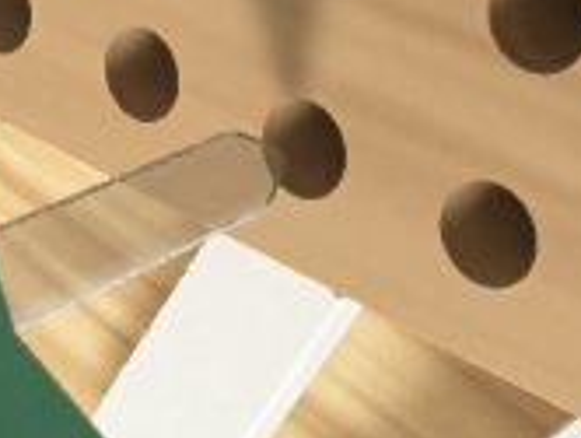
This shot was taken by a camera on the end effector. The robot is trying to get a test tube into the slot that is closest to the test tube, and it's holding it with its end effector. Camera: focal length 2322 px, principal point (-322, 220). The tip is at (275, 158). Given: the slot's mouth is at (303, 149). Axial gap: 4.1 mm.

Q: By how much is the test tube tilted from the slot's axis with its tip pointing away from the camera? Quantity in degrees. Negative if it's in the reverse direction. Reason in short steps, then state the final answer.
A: Tip at (275, 158)
30 mm back along its center line: (109, 232)
If it were straight, that would be at (52, 233)
The difference has a component of 48.4 px toward the camera
At about 7.98 px/mm, that's 48.4 / 7.98 = 6.1 mm
Its back end leans asin(6.1 / 30) = 12° that way, so its tip points away from the camera
So: +12
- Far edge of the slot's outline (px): (265, 162)
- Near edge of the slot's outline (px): (342, 135)
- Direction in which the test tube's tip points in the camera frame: [0.66, -0.23, 0.72]
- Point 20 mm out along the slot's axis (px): (161, 196)
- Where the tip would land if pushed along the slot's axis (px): (302, 148)
